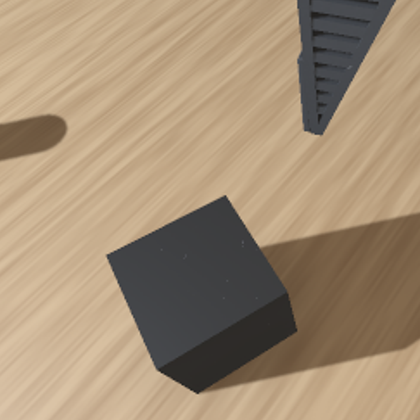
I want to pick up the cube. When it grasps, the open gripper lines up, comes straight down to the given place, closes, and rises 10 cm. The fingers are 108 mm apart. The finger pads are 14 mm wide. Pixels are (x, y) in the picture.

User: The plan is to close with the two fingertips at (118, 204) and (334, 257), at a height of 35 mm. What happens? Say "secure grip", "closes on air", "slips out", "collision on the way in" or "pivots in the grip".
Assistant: slips out
